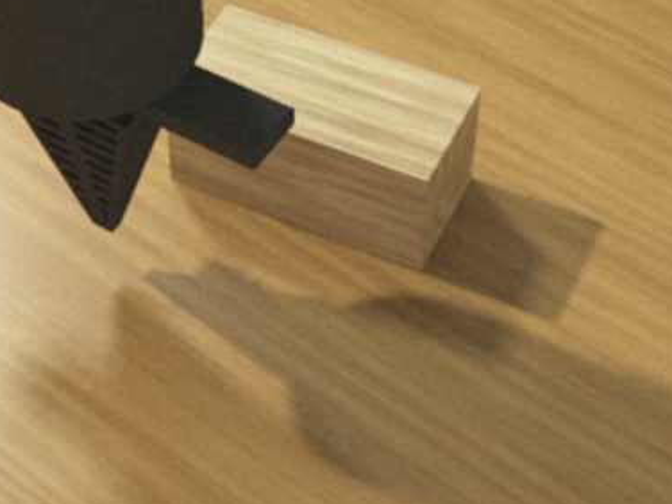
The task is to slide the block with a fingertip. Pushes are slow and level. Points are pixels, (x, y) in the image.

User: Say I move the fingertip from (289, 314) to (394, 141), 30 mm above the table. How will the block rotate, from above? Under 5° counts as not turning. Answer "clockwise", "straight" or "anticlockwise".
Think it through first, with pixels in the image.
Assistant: In the image, it goes mostly up.
The center of mass is at (321, 134). Projected to the push's height, it's at (322, 102).
The push's line passes right of the center of mass.
Pushing up, right of the center of mass, turns it counterclockwise.
Answer: anticlockwise
